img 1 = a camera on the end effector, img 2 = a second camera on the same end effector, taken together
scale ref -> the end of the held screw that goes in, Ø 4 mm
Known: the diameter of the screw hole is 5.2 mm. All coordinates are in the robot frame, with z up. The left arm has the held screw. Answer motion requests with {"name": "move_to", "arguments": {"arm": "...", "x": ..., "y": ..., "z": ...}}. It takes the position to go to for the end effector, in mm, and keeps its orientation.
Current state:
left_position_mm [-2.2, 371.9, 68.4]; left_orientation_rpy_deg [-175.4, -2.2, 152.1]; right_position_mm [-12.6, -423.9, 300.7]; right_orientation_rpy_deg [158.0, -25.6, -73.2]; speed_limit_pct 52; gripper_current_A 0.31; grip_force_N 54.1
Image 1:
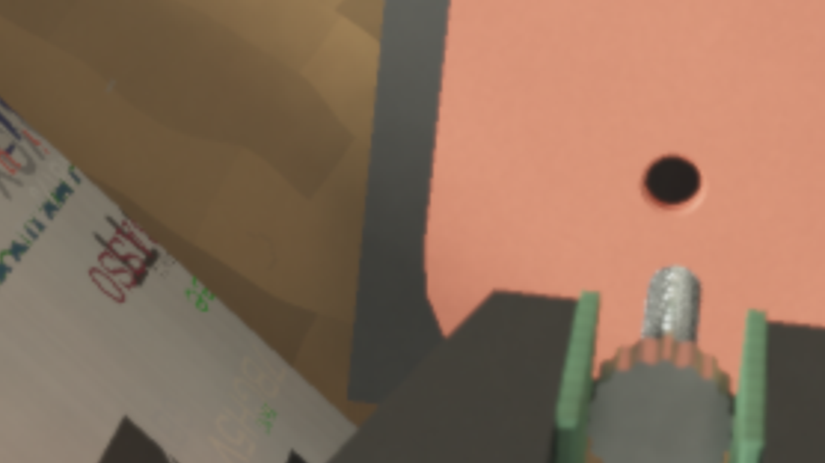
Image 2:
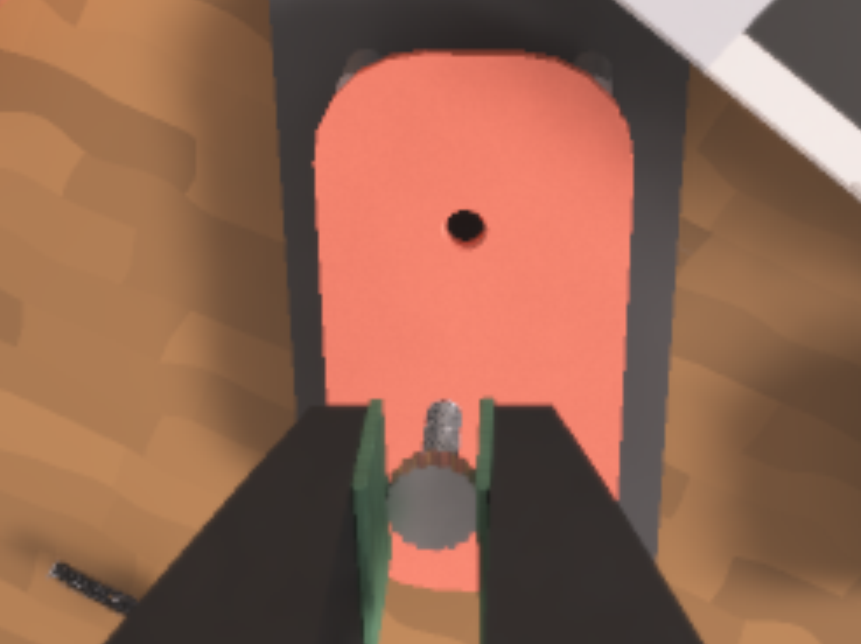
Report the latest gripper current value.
0.31 A

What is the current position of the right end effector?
[-12.6, -423.9, 300.7]
